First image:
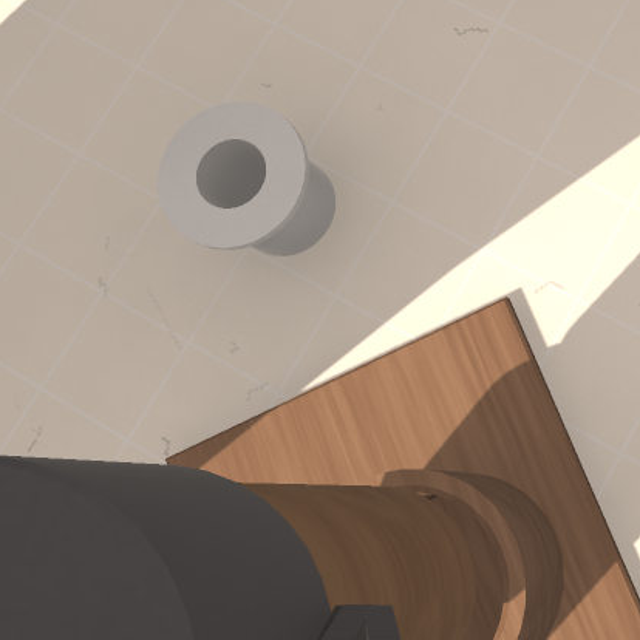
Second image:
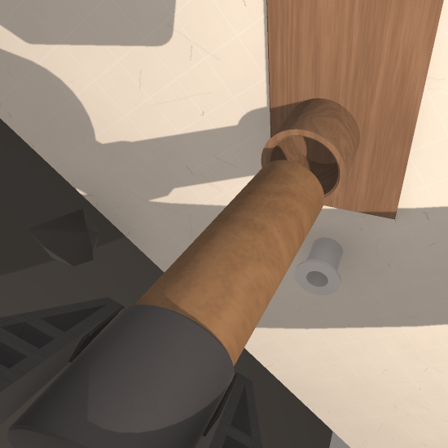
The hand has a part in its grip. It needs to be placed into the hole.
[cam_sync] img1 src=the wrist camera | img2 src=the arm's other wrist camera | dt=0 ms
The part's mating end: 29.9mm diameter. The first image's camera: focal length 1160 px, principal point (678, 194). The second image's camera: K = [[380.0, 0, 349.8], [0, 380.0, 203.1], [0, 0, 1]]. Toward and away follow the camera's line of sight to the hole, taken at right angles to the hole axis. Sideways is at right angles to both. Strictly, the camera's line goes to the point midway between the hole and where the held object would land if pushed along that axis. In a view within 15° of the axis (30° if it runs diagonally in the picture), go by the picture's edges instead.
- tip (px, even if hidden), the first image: (377, 589)
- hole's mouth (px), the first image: (405, 594)
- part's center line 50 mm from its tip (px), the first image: (260, 626)
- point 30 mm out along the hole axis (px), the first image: (338, 612)
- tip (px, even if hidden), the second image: (291, 189)
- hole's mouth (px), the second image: (303, 169)
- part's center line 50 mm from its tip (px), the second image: (232, 271)
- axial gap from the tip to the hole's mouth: 1.39 cm
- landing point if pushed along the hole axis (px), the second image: (301, 172)
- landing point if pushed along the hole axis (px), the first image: (405, 582)
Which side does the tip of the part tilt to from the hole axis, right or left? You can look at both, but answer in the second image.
right
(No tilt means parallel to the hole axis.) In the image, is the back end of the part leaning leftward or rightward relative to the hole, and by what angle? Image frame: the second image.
Leftward, 4°
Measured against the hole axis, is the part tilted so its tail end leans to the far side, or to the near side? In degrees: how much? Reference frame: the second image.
0 deg
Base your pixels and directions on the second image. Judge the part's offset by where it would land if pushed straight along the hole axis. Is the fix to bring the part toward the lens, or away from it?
Toward the lens, 1.8 mm.
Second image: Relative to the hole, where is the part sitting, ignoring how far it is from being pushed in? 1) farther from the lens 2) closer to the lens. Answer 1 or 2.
1
